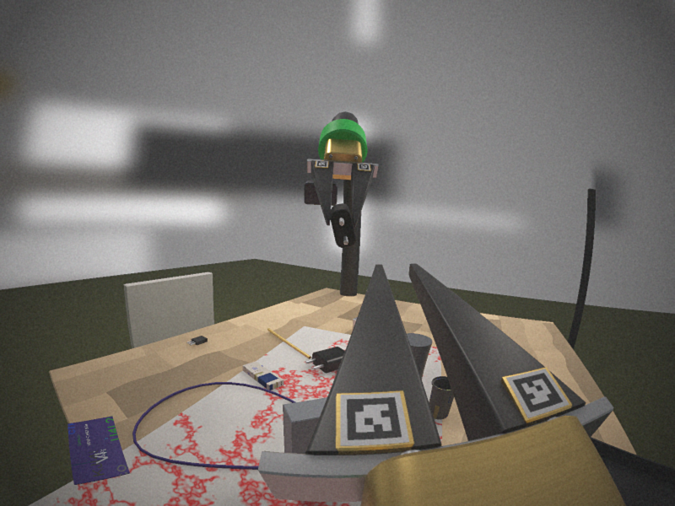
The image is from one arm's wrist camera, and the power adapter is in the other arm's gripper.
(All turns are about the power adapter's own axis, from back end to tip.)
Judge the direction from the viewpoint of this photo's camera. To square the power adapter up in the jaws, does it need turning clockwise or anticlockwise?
Clockwise

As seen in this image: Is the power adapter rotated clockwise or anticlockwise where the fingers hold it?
Anticlockwise

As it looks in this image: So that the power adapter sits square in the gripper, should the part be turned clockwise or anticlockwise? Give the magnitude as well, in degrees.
16° clockwise
